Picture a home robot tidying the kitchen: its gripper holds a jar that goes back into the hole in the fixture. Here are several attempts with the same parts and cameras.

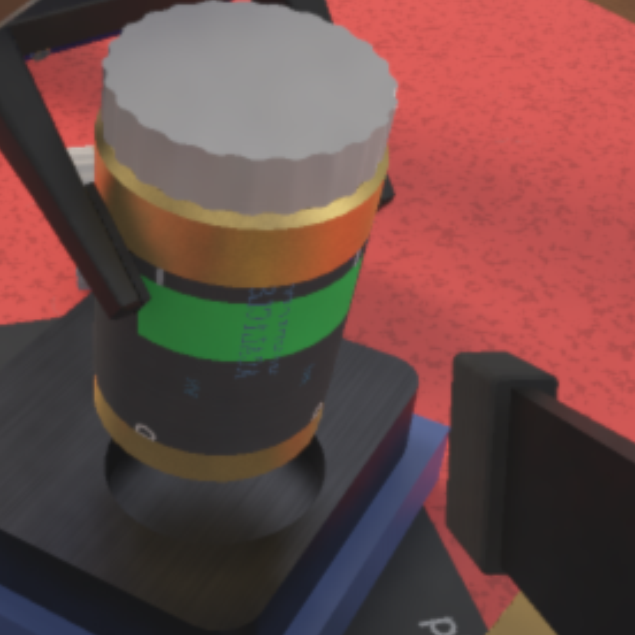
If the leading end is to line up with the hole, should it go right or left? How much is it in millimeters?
Right, 2.1 mm
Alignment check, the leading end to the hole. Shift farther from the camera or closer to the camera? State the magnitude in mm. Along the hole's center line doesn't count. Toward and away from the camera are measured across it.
Closer, 2.3 mm
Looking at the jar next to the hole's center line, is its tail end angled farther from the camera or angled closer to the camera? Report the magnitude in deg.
Closer, 7°
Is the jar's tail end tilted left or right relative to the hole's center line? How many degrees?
Right, 5°
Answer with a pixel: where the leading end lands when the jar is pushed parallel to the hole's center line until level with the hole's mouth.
(207, 454)

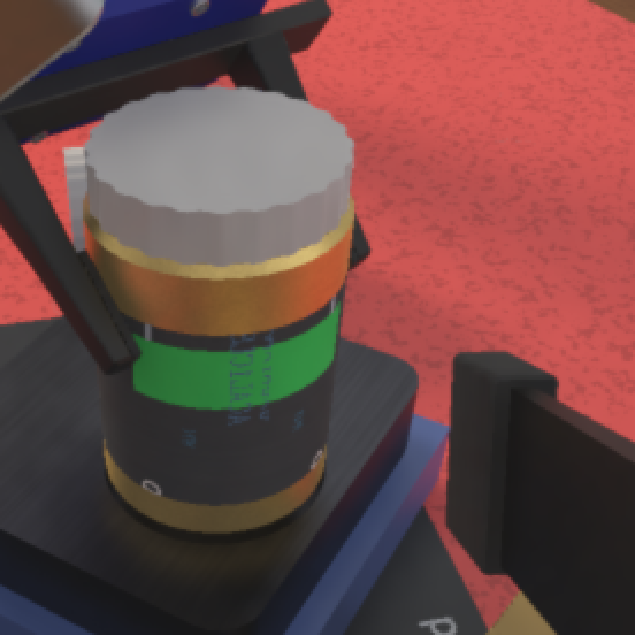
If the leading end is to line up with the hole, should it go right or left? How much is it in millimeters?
0.0 mm
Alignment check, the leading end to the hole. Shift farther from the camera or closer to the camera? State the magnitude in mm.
0.0 mm
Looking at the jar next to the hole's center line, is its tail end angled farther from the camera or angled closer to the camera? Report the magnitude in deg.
0°
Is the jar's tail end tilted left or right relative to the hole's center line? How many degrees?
0°
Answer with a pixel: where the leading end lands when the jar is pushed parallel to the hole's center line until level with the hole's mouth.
(214, 460)

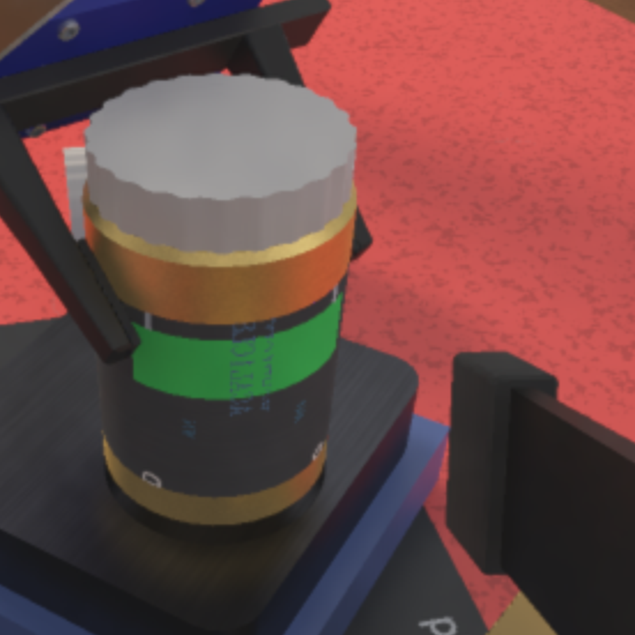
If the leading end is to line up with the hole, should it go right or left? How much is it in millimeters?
0.0 mm
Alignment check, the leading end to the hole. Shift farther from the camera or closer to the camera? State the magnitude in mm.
Farther, 0.1 mm
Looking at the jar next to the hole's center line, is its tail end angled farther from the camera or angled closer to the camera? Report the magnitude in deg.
0°
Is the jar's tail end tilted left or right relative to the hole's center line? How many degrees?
0°
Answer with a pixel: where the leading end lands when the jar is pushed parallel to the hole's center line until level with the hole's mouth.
(214, 460)

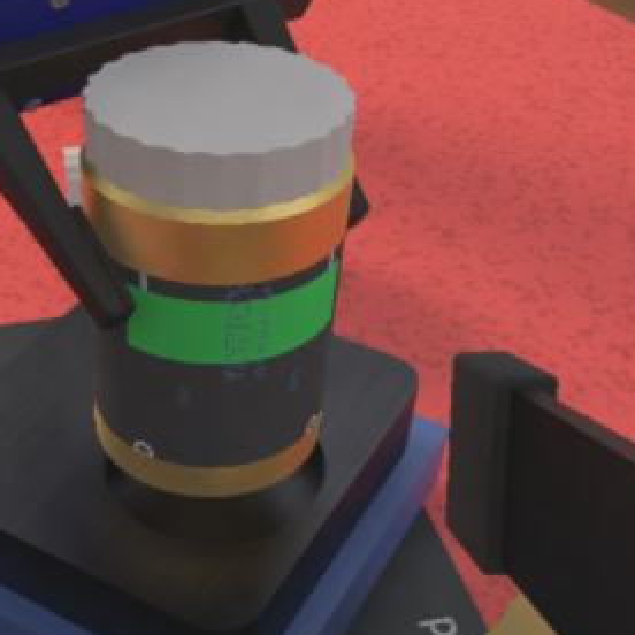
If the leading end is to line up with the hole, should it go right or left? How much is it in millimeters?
Right, 2.2 mm
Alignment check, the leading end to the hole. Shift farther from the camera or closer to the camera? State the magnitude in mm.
Closer, 3.4 mm
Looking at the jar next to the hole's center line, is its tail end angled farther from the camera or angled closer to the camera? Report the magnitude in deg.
Farther, 1°
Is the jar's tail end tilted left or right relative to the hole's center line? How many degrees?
Right, 1°
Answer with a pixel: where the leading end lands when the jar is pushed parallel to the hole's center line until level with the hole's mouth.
(207, 452)

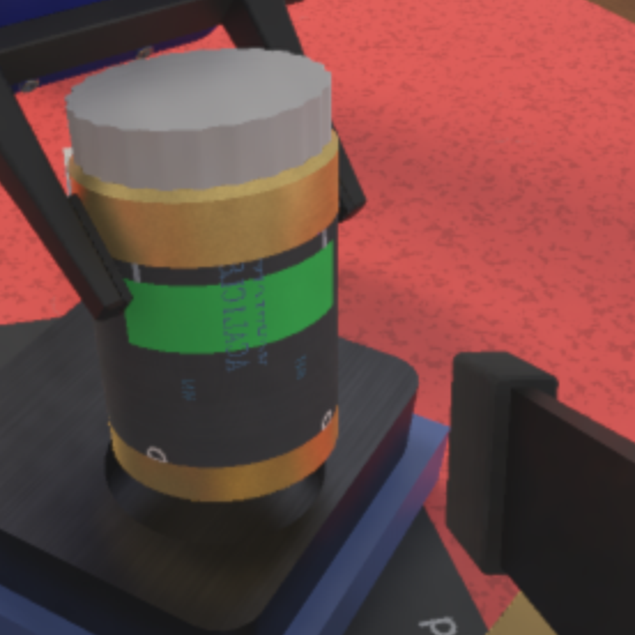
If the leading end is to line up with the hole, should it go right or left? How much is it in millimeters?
Left, 2.7 mm
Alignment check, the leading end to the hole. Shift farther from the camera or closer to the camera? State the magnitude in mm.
Farther, 1.6 mm
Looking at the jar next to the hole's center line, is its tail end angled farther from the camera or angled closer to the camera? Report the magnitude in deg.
Farther, 7°
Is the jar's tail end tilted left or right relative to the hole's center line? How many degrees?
Left, 5°
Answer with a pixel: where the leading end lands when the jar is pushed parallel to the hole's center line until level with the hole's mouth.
(224, 464)
